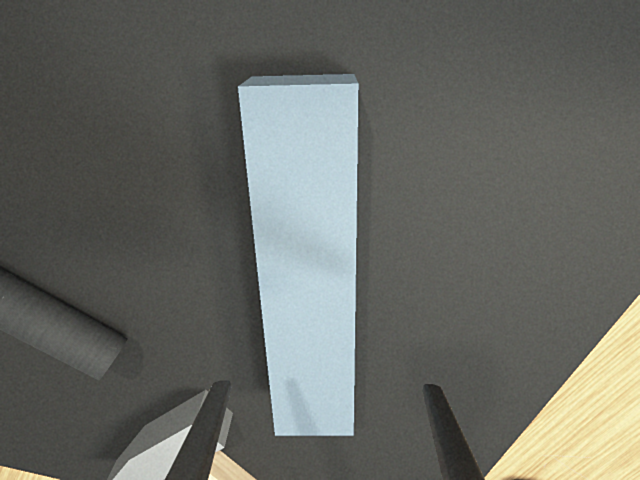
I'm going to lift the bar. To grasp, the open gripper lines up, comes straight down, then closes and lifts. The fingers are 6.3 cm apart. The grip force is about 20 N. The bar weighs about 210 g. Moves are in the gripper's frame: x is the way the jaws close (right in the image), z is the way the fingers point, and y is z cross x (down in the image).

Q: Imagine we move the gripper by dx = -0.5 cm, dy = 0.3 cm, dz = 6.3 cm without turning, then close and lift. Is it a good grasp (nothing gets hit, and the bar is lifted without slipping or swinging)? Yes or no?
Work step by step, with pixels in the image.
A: Open fingertips: [247, 286] and [384, 288]
Their height above the table: 2.5 cm
Way in: clear.
The fingers overlap it by 0.5 cm from their tips.
Width at the pads: 4.2 cm
Once gripped, the pads press on it head-on.
Weight: about 210 g
Center of mass: [309, 279], 0.2 cm horizontally from the middle of where it's gripped
The pads can hold that.
Answer: Yes
